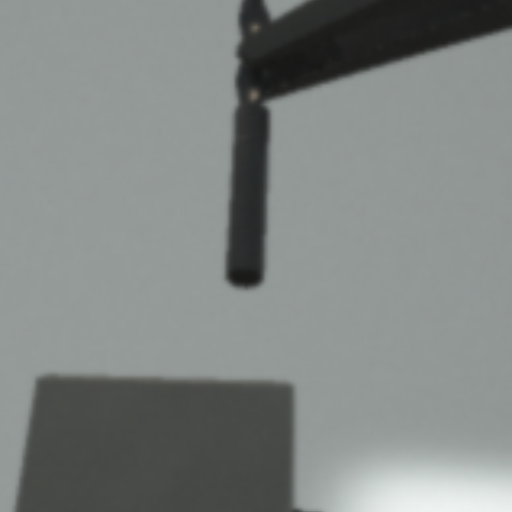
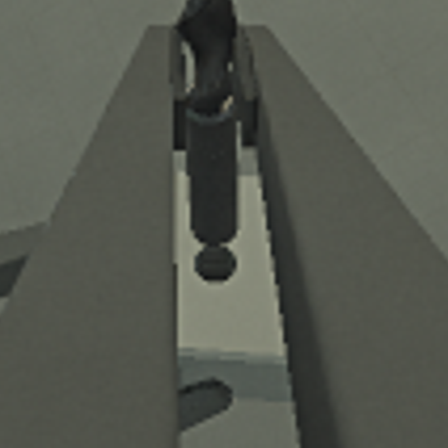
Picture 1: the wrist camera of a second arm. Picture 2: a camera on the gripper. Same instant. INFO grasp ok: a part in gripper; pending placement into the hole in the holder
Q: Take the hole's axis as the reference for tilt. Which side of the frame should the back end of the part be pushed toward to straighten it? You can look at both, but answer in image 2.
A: Right
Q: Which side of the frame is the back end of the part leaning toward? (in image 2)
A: Left
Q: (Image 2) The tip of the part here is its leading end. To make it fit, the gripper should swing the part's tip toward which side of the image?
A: Left
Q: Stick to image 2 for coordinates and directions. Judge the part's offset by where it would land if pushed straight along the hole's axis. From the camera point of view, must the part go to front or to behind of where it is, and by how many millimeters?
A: To behind, 7.2 mm
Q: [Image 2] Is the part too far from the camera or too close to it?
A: Too close to the camera, by 7.2 mm.
